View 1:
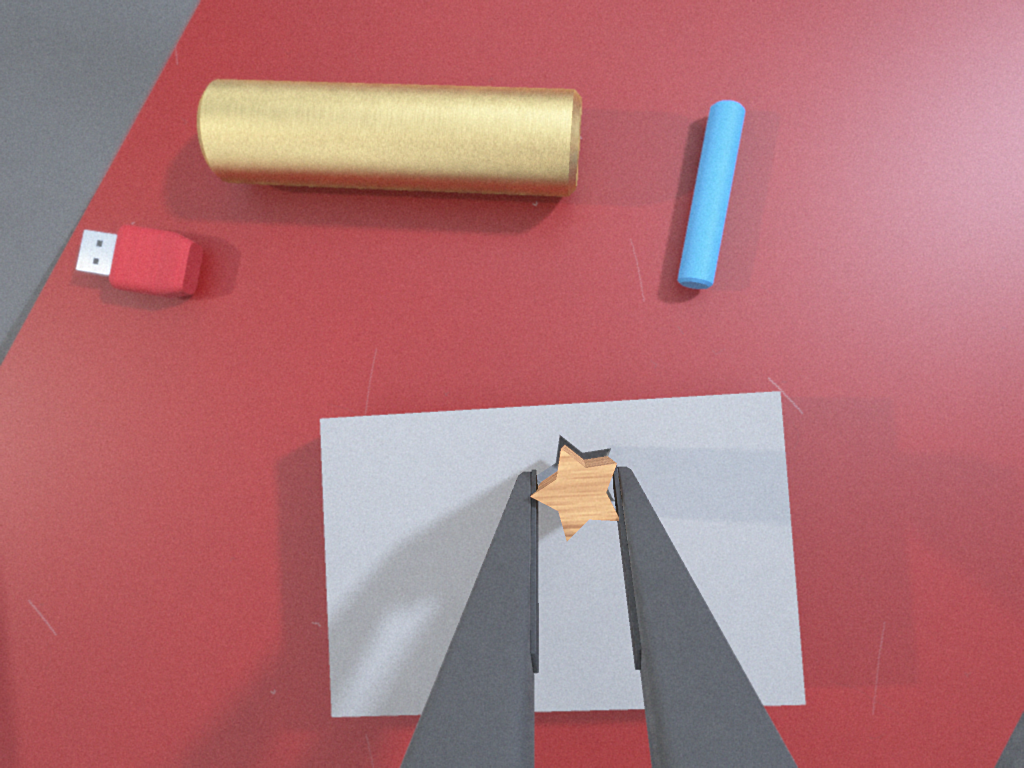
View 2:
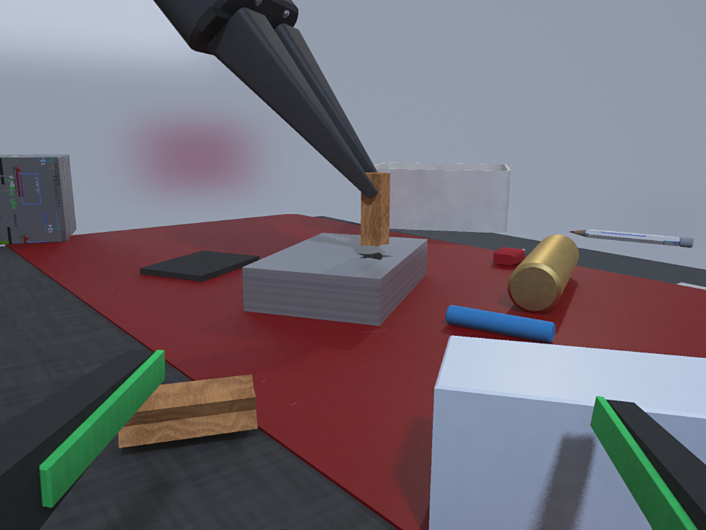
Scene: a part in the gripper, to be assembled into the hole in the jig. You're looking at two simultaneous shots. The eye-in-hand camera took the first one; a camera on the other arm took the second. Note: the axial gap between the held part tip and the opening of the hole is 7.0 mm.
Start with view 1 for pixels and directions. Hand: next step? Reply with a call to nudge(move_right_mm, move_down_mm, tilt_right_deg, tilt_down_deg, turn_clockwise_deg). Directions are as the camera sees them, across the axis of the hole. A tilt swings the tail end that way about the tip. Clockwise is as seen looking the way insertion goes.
nudge(-0.5, -0.3, 0, 0, 0)
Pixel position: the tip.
[578, 479]
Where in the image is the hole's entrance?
[576, 476]
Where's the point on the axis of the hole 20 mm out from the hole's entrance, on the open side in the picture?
[576, 482]
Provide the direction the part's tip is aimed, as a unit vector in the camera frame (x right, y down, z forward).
[0.09, 0.06, 0.99]
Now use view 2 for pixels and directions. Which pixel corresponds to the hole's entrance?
[374, 256]
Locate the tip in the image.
[373, 244]
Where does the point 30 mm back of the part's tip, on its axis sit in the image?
[374, 190]
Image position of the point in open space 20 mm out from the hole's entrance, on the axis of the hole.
[374, 221]
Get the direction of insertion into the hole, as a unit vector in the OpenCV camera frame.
[-0.01, 0.98, 0.22]
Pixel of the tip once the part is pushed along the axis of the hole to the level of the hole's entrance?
[373, 256]
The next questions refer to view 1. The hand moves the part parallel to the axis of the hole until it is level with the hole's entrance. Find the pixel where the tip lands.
[578, 478]
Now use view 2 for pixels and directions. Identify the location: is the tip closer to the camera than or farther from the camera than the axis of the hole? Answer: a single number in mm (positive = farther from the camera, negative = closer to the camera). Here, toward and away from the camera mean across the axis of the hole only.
-0.4
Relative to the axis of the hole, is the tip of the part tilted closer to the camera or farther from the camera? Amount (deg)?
Closer, 0.4 degrees
